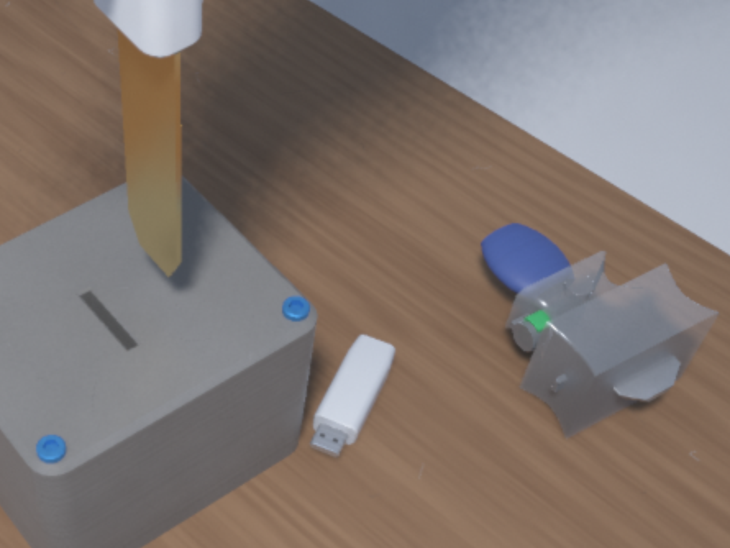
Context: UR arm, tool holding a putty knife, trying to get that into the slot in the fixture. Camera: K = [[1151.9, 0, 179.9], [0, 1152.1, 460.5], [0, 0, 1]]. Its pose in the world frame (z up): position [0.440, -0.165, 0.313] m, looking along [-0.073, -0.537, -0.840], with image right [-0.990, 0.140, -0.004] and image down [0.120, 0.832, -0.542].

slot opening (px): [108, 318]
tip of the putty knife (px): [155, 260]
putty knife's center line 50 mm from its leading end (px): [149, 84]
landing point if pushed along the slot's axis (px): [156, 296]
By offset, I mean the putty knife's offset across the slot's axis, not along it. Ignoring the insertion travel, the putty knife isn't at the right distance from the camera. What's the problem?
It's too far from the camera.
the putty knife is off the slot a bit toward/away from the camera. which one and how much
away, 5.6 mm
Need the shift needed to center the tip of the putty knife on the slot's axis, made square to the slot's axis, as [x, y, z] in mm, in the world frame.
[11.6, 4.7, 0.0]
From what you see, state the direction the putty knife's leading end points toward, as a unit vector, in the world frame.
[-0.01, -0.06, -1.00]
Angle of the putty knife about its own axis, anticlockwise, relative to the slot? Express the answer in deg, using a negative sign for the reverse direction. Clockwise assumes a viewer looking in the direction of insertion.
0
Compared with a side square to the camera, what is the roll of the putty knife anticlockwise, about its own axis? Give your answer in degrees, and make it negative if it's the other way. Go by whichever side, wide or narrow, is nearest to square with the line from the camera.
+33
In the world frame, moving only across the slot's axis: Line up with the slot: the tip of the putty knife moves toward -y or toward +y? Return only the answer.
+y
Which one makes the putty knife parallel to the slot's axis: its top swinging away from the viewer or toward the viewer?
away
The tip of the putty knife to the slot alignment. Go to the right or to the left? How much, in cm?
left, 1.12 cm
